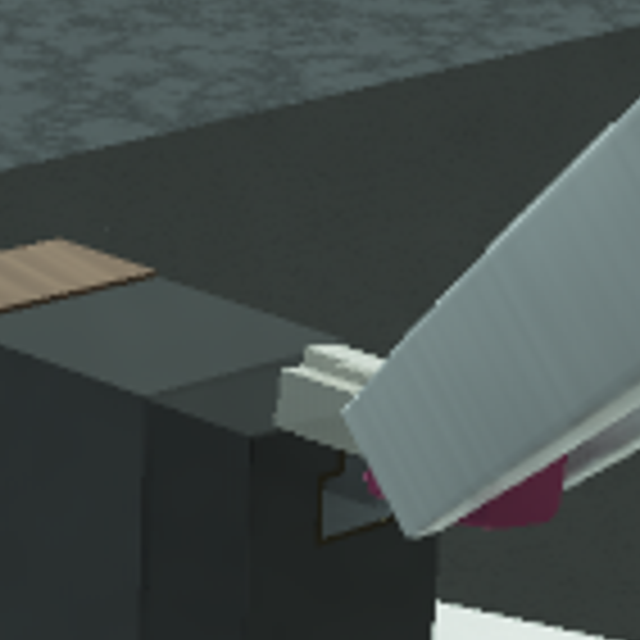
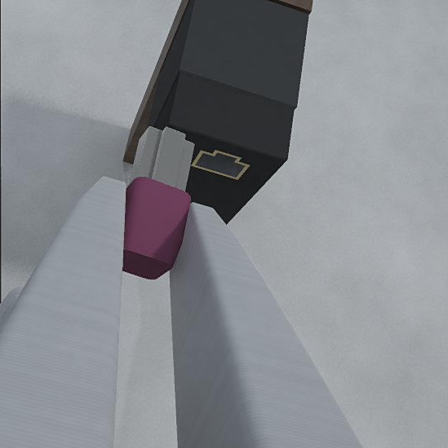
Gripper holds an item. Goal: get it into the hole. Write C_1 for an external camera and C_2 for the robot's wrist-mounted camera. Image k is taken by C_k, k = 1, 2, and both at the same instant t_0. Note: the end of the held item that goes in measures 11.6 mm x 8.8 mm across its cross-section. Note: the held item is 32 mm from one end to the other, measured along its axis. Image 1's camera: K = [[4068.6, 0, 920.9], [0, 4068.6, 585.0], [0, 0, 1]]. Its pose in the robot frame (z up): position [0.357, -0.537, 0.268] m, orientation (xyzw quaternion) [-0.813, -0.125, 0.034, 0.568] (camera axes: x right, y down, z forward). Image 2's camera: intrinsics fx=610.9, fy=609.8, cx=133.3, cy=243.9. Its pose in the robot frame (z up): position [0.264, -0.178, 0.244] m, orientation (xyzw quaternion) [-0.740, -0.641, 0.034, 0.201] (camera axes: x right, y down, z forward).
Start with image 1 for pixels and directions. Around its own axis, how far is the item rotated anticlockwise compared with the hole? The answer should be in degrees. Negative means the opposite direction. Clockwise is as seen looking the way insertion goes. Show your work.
Across its leading end, its midline runs from x=308, y=431 to x=318, y=354
Matched to the hole, that would run from x=311, y=430 to x=314, y=355
So it's rolled about 8° clockwise
So: -8

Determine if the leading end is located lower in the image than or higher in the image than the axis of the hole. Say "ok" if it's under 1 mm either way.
higher

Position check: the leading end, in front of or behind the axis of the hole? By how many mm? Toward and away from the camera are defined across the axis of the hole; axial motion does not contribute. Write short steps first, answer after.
Image 1: leading end at x=313, y=392, hole at x=359, y=498
Image 2: leading end at x=166, y=140, hole at x=219, y=165
Let g be the gap along the axis, d the offset away from image 1's camera, and s the offset downward in image 1
s ≈ -9.6 mm
In image 1 it looks -8.8 mm out along the axis: 0.77 g + 0.64 d + 0.01 s = -8.8
In image 2 it looks -13.2 mm across the axis (right is positive): 0.77 d - 0.64 s = -13.2
Solving: g = 9.6 mm, d = -25.1 mm
So: in front, 25.1 mm

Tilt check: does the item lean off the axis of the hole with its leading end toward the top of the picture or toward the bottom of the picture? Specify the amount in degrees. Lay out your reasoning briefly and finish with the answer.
Leading end at x=313, y=392
10 mm back along its center line: x=378, y=415
If it were straight, that would be at x=378, y=415
The difference has a component of 0.0 px toward the bottom of the picture
At about 9.08 px/mm, that's 0.0 / 9.08 = 0.0 mm
Its rear end leans asin(0.0 / 10) = 0° that way
So: 0 deg
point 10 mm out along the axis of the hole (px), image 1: x=421, y=520
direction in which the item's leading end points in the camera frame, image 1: [-0.80, -0.28, 0.53]
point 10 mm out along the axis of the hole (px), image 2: x=214, y=196
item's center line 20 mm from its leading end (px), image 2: x=150, y=215
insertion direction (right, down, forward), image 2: [0.21, -0.90, 0.38]
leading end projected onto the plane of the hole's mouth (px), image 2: x=174, y=106
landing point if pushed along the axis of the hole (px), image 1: x=249, y=370
